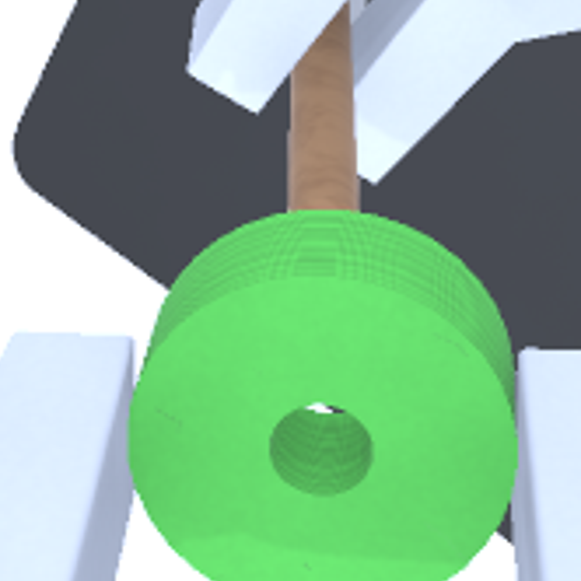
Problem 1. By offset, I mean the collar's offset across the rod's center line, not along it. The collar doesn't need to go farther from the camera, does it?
Yes, it does.
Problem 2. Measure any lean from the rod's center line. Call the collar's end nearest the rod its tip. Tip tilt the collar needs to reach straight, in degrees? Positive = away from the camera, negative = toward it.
-4.6°
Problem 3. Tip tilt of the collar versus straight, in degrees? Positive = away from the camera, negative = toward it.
+4.6°
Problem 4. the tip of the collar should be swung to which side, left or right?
left
